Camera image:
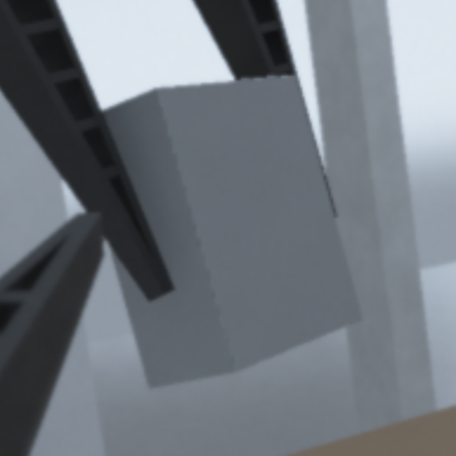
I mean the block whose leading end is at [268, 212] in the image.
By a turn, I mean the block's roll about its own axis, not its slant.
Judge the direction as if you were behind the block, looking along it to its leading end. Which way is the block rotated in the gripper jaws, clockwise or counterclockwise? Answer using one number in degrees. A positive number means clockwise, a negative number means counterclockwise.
-6.1
